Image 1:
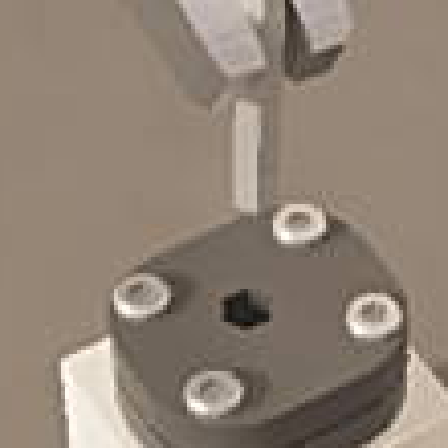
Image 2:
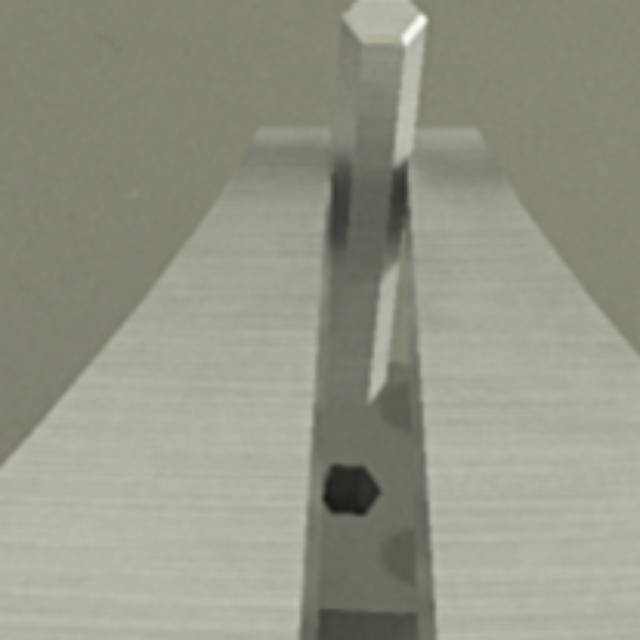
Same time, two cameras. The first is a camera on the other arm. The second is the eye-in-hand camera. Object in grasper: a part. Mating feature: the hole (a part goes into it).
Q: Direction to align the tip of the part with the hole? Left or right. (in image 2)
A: Right
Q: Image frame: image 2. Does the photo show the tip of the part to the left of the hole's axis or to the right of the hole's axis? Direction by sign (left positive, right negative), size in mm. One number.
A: 1.7
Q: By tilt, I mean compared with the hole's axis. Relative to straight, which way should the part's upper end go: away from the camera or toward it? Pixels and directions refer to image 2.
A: Its upper end should go away from the camera.
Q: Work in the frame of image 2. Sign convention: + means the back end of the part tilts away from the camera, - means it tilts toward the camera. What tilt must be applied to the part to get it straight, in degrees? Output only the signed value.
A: +2
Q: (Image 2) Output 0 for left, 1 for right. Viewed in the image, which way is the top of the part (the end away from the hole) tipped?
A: 0
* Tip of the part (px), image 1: [255, 198]
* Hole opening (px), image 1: [247, 309]
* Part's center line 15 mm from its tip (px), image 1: [258, 94]
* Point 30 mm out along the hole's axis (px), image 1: [237, 118]
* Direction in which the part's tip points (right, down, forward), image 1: [-0.09, 0.77, 0.63]
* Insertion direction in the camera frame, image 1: [-0.05, 0.74, 0.67]
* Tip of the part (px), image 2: [351, 382]
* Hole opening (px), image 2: [348, 489]
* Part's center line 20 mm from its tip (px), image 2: [365, 227]
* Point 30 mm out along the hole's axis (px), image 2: [394, 284]
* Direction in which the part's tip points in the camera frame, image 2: [-0.06, 0.75, 0.66]
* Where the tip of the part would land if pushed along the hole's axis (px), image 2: [329, 489]
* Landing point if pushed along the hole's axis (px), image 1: [260, 302]
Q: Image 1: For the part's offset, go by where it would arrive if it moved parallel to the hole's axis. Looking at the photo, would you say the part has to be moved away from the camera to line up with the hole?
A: No
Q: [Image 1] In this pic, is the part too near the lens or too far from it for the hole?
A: Too far
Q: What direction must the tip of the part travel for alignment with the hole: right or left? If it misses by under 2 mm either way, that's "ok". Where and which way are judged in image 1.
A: ok
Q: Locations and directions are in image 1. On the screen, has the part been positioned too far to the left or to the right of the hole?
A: It has been positioned too far to the right.
